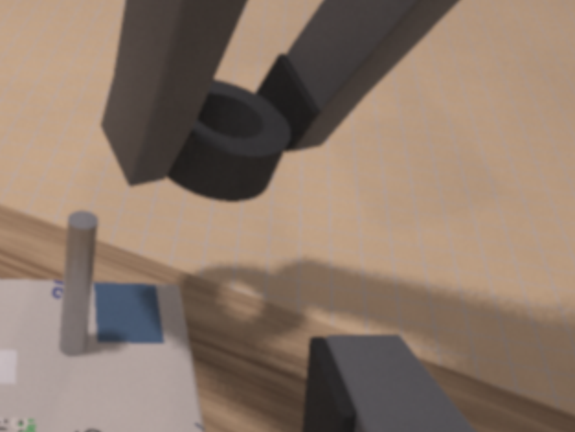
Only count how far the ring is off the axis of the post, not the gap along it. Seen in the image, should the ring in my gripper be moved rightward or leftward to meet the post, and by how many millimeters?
Leftward, 26.5 mm
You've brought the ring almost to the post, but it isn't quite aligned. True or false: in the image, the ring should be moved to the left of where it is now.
True
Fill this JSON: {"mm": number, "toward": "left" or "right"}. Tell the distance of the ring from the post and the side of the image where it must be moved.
{"mm": 26.5, "toward": "left"}
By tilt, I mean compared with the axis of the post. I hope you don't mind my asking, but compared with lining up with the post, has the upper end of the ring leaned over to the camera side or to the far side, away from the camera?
Camera side
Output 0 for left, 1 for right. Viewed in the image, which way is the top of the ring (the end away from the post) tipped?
1
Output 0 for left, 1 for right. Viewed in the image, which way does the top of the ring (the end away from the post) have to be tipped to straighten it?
0
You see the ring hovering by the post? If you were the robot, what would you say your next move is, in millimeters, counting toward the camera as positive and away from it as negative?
+24.1 mm
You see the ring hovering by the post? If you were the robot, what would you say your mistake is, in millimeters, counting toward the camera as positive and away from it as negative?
-24.1 mm
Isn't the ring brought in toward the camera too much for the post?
No
